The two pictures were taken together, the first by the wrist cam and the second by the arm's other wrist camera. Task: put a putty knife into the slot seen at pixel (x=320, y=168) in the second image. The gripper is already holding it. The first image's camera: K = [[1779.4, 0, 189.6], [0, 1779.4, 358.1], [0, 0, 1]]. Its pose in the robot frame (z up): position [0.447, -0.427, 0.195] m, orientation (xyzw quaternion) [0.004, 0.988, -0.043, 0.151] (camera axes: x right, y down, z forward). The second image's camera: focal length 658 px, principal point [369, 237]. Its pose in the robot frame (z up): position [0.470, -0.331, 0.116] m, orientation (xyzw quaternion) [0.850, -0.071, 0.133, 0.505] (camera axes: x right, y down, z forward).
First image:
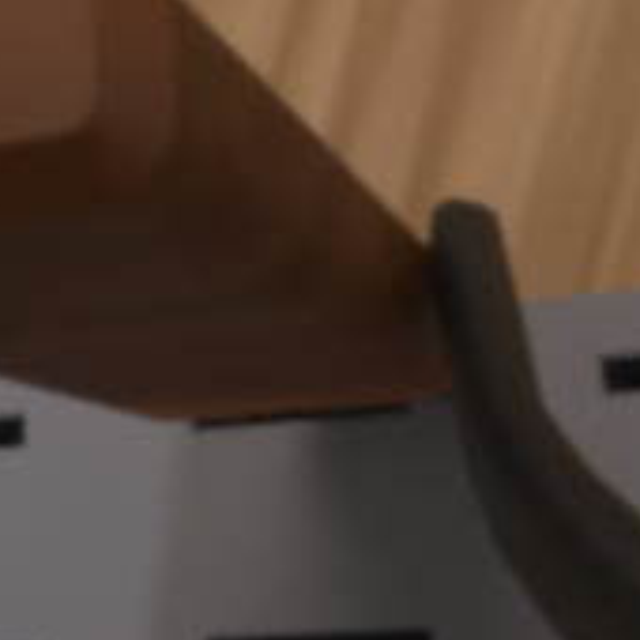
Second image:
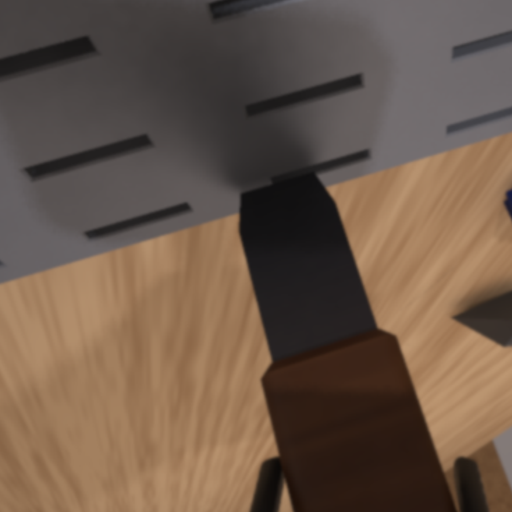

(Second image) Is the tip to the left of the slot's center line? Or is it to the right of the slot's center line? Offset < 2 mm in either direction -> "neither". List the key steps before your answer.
Tip at [277, 183], slot at [320, 168]
Gap along the axis ≈ 0.7 mm
Pushed straight in, it lands at [276, 180]
Its miss has a component of 45.6 px left
Scale that way ≈ 5.21 px/mm
Offset = 45.6 / 5.21 = 8.8 mm
Answer: left

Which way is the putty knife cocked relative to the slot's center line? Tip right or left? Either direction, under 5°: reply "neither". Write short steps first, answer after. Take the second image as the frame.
Tip at [277, 183]
50 mm back along its center line: [354, 441]
If it were straight, that would be at [352, 440]
The difference has a component of 0.6 px right
At about 6.36 px/mm, that's 0.6 / 6.36 = 0.1 mm
Its rear end leans asin(0.1 / 50) = 0° that way
Answer: neither

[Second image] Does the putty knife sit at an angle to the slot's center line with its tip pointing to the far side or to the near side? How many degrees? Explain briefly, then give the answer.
Tip at [277, 183]
50 mm back along its center line: [354, 441]
If it were straight, that would be at [352, 440]
The difference has a component of 2.5 px to the far side
At about 1.29 px/mm, that's 2.5 / 1.29 = 1.9 mm
Its rear end leans asin(1.9 / 50) = 2° that way, so its tip points to the near side
Answer: near side, 2°
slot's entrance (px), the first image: [298, 404]
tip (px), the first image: [396, 397]
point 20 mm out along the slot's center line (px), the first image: [235, 389]
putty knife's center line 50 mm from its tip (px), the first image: [230, 311]
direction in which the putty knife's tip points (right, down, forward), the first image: [0.30, 0.12, 0.94]
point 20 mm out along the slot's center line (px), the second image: [350, 256]
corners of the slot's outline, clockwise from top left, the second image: [270, 178], [368, 149], [369, 158], [273, 186]
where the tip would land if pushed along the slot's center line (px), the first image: [397, 398]

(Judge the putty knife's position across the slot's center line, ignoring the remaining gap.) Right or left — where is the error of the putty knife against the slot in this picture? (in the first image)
Right

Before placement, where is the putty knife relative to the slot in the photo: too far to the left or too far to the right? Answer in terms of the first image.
It's too far to the right.

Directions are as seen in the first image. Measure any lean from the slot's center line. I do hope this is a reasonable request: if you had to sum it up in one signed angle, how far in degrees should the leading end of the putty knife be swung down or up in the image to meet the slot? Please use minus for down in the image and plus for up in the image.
+2°

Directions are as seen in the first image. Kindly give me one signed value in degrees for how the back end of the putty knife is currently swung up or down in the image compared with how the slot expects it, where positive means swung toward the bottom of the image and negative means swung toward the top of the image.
-2°
